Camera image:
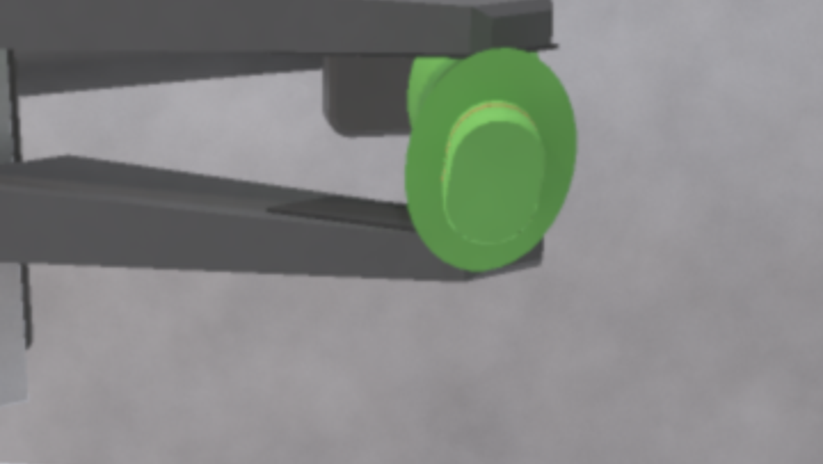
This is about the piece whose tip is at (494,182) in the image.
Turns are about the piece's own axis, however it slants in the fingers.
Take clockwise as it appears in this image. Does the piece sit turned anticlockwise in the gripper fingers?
No
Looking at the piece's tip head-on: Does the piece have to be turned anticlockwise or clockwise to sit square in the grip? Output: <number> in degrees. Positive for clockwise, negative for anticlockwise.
-7.9
